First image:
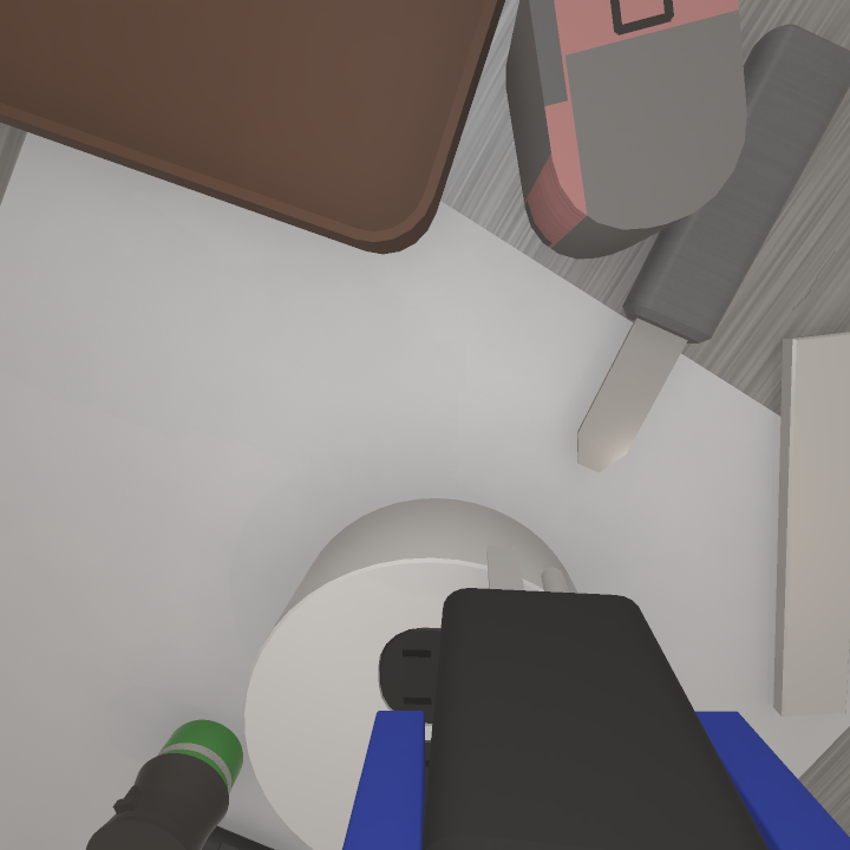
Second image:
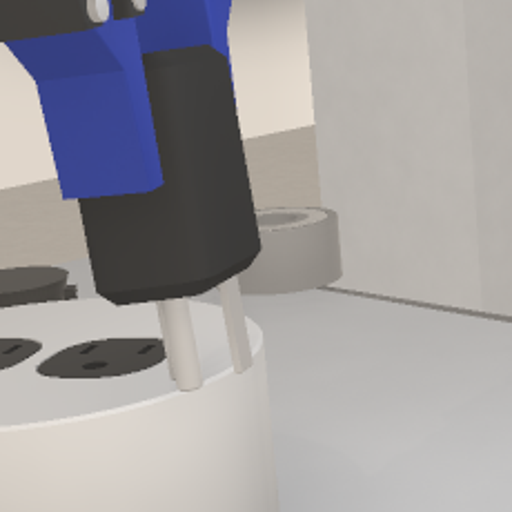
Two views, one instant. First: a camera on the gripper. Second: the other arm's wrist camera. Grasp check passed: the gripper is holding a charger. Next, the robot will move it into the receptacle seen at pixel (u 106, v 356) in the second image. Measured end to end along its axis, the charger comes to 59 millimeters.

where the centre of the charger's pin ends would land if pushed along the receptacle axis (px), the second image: (203, 386)
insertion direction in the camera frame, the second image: [0.09, 0.97, 0.21]
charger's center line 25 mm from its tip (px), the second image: (177, 246)
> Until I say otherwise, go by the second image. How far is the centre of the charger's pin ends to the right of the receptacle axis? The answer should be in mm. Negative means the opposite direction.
17.5
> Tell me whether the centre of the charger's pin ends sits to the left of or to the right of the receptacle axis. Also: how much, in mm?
17.5 mm right
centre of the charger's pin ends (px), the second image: (202, 380)
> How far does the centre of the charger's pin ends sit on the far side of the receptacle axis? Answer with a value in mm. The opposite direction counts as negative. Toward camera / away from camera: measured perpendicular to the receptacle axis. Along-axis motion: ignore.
-28.3
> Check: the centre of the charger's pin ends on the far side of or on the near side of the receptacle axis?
near side
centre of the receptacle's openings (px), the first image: (438, 678)
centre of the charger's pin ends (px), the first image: (524, 574)
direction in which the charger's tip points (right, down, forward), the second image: [0.18, 0.98, 0.13]
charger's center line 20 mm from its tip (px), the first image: (537, 643)
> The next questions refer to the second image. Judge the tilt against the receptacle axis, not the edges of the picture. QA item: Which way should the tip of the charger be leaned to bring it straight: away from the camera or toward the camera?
The tip should be leaned 5.0° away from the camera.
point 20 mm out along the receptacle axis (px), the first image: (436, 756)
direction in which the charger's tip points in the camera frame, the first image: [0.10, -0.28, 0.95]
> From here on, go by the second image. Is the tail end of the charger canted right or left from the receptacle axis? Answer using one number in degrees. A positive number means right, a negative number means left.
-4.5
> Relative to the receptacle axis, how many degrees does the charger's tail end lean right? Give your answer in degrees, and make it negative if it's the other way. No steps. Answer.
-4.5
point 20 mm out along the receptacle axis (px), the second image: (95, 259)
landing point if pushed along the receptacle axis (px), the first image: (523, 571)
